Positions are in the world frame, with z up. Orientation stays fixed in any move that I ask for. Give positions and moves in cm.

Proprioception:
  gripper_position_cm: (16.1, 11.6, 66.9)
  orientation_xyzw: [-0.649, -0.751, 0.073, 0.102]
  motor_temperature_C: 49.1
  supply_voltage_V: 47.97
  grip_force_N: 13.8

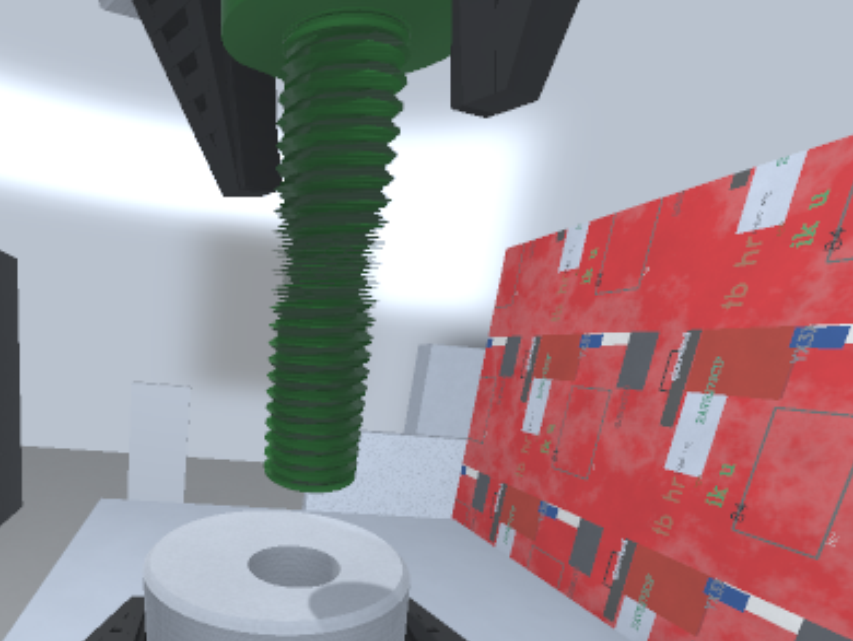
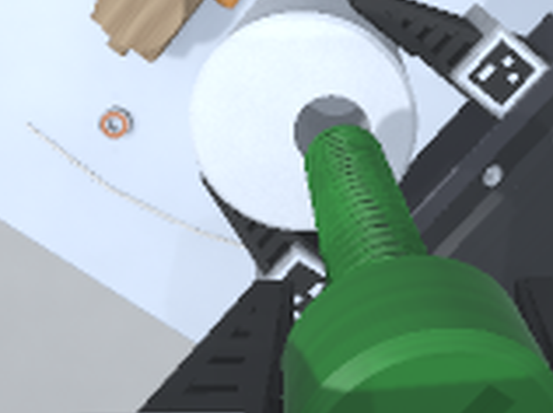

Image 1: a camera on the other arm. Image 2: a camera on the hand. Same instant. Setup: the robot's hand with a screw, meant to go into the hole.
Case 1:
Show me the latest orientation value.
[-0.649, -0.751, 0.073, 0.102]
